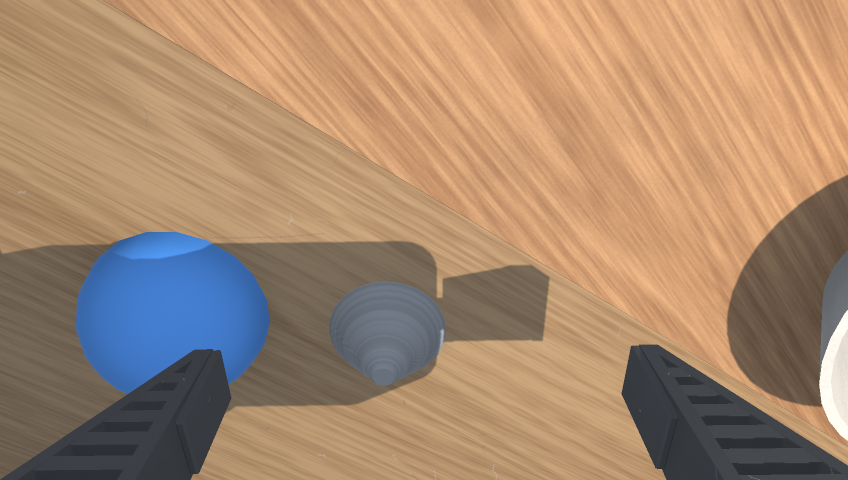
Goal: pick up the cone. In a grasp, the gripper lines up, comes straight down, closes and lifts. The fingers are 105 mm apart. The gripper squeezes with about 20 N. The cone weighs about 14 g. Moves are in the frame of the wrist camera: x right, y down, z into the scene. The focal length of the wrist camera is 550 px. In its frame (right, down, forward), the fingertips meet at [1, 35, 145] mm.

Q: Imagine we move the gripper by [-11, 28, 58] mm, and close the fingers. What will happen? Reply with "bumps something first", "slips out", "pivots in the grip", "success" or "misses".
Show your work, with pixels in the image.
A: Open fingertips: [252, 412] and [536, 409]
Their height above the table: 16 mm
Way in: clear.
Between the pads: nothing. They close 5 mm to the side of it.
Answer: misses

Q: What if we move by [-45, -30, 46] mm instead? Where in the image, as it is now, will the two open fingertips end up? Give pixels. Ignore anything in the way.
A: [146, 256] and [448, 253]

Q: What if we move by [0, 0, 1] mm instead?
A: [228, 372] and [623, 368]

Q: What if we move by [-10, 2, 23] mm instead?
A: [222, 360] and [566, 356]

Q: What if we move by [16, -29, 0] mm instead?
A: [286, 262] and [685, 258]

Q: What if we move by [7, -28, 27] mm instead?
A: [279, 264] and [614, 260]

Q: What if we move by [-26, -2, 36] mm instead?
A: [187, 342] and [506, 338]

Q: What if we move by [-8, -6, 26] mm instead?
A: [231, 335] and [569, 331]

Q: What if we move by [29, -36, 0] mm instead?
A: [336, 236] and [735, 231]
